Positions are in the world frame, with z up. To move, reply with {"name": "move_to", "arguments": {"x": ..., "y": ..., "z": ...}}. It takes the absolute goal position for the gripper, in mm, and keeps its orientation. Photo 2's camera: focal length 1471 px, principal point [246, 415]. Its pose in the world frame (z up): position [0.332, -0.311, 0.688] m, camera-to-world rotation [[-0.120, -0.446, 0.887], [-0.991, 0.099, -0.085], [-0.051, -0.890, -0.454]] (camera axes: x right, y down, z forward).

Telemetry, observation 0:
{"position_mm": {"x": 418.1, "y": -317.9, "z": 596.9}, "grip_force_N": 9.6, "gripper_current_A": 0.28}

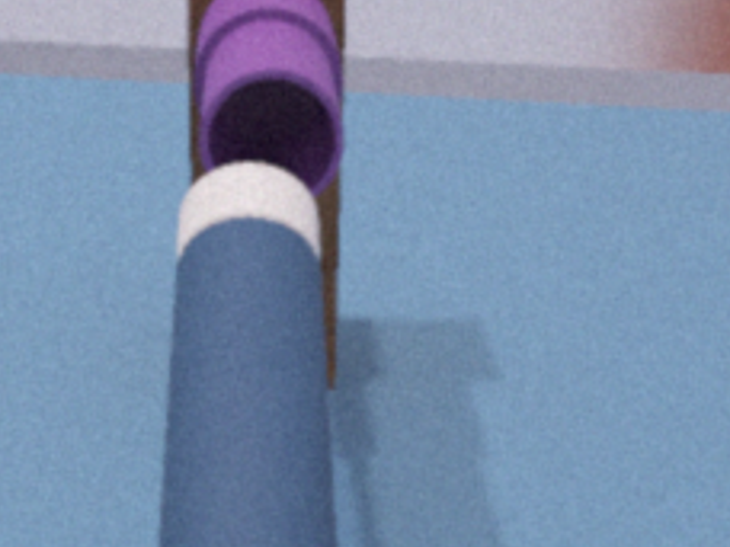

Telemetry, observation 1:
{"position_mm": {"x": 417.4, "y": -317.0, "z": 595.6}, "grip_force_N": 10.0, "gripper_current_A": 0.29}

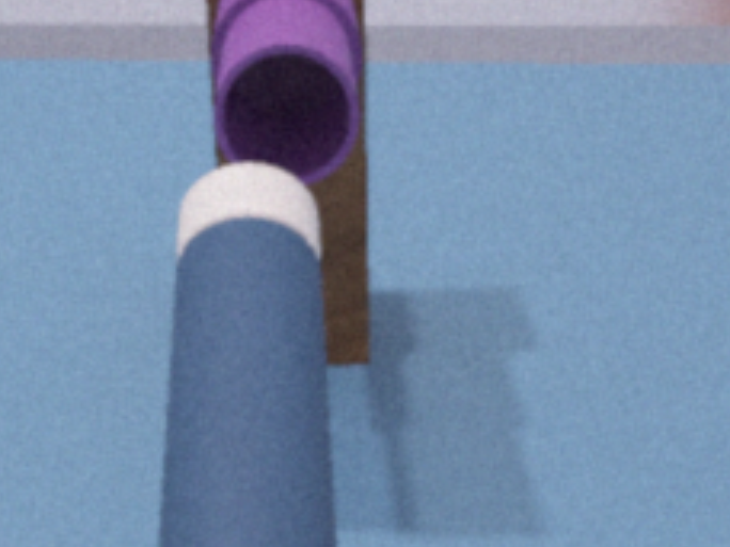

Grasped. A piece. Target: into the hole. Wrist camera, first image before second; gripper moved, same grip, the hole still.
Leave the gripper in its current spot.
{"name": "move_to", "arguments": {"x": 417.4, "y": -317.0, "z": 595.6}}

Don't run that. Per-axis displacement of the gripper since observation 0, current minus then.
{"x": -0.7, "y": 0.9, "z": -1.3}
